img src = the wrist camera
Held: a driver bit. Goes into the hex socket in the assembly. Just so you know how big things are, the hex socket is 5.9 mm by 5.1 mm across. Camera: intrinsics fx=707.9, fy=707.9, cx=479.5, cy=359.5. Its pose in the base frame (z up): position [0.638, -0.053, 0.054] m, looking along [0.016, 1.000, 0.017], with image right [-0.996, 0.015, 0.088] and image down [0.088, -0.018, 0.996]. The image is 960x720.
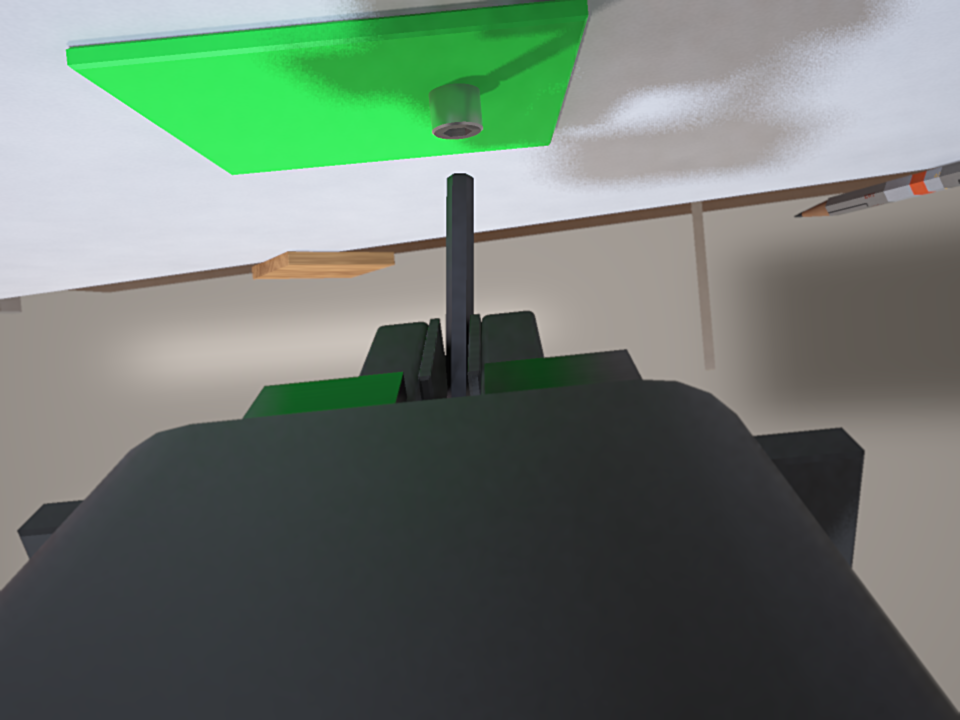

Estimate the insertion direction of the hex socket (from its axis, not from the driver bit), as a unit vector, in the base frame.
[0.00, 0.00, -1.00]
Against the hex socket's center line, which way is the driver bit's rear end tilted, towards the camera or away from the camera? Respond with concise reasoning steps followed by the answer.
If it were straight, the driver bit would be seen about 76° from end-on
It's seen about 72° from end-on
Its rear end leans 76 - 72 = 4° towards the camera, so its tip points away from the camera
Answer: Towards
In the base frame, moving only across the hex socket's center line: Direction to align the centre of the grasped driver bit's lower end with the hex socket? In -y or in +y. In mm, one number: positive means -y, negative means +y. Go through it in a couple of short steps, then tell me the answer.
Move right ≈ 0.3 mm, along [-1.00, 0.02, 0.00]
Move away from the camera ≈ -0.7 mm, along [0.02, 1.00, 0.00]
y: 0.3 × 0.02 + -0.7 × 1.0 = -0.7 mm
Answer: +0.7
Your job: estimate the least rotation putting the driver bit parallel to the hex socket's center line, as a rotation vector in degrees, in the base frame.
[-5, -5, 0]
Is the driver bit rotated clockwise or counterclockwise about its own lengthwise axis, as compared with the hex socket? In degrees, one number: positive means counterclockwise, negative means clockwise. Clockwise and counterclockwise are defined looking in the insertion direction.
+1
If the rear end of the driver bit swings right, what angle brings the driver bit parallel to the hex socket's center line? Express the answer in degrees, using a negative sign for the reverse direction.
+5
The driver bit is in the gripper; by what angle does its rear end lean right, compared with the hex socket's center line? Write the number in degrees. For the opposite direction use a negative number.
-5
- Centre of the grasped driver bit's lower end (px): (460, 176)
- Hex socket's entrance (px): (457, 132)
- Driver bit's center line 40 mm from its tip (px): (459, 380)
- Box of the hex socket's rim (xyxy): [443, 127, 471, 136]
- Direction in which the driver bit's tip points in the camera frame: [0.00, -1.00, 0.07]
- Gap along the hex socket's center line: 8.5 mm
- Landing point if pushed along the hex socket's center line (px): (456, 133)
